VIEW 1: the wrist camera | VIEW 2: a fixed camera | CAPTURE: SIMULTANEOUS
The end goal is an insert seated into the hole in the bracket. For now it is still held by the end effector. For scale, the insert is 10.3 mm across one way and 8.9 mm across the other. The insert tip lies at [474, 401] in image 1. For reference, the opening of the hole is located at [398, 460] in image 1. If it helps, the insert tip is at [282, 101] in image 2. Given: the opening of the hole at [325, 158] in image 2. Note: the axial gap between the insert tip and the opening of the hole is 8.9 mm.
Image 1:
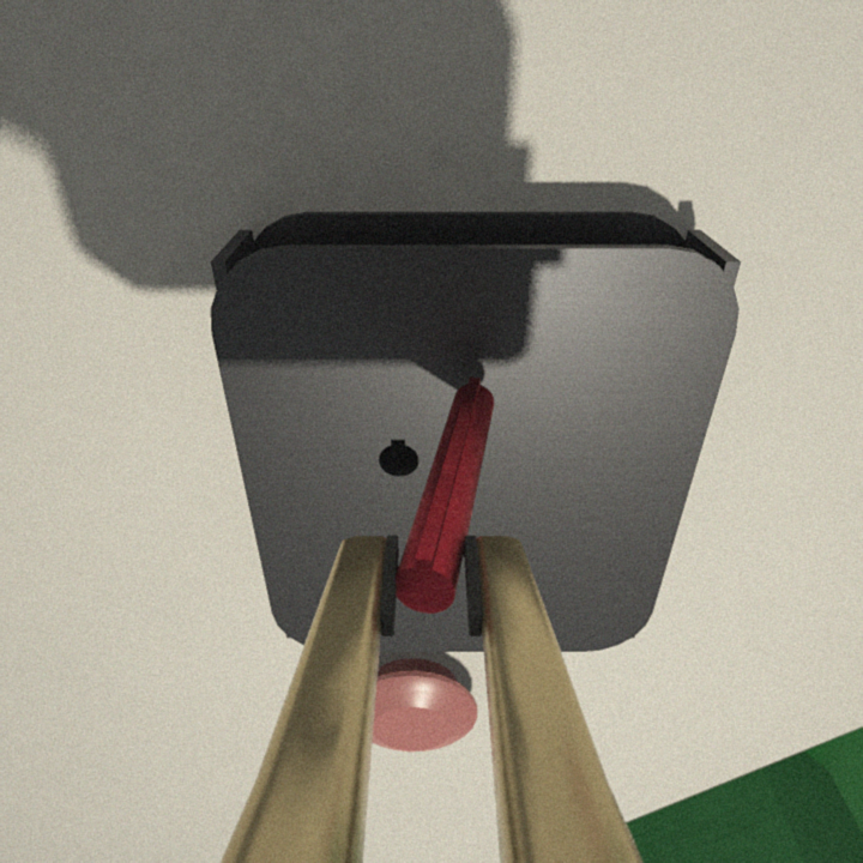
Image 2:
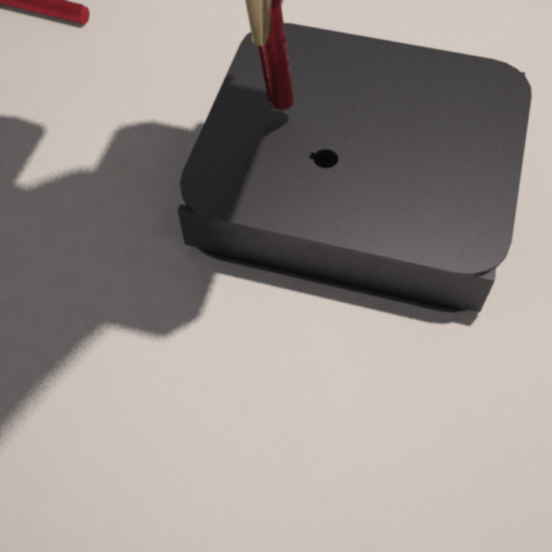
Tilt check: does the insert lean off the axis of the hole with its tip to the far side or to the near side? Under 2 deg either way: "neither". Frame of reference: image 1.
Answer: far side
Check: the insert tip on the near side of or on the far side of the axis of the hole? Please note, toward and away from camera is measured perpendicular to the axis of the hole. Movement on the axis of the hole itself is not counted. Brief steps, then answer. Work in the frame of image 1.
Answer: Image 1: tip at [474, 401], hole at [398, 460]
Image 2: tip at [282, 101], hole at [325, 158]
Let g be the gap along the axis, d the offset away from image 1's camera, and s the offset to the right in image 1
s ≈ 17.4 mm
In image 1 it looks -13.8 mm out along the axis: 0.6 g + 0.8 d - 0.08 s = -13.8
In image 2 it looks 21.8 mm out along the axis: 0.66 g - 0.14 d + 0.74 s = 21.8
Solving: g = 8.8 mm, d = -22.1 mm
Final answer: near side
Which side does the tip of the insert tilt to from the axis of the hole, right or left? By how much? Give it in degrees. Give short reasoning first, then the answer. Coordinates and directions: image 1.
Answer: Tip at [474, 401]
50 mm back along its center line: [431, 561]
If it were straight, that would be at [493, 575]
The difference has a component of 61.8 px left
At about 6.76 px/mm, that's 61.8 / 6.76 = 9.1 mm
Its tail end leans asin(9.1 / 50) = 10° that way, so its tip points right
Final answer: right, 10 deg
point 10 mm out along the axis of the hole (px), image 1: [396, 486]
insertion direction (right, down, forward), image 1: [0.00, -0.56, 0.83]
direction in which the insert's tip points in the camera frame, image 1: [0.18, -0.51, 0.84]
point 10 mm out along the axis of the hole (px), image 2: [326, 141]
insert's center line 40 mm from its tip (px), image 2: [272, 32]
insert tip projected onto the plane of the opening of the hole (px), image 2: [283, 116]
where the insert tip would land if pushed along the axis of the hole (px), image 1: [471, 381]
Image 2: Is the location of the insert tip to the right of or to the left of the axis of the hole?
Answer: left
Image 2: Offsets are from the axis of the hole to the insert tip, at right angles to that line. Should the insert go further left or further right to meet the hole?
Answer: right
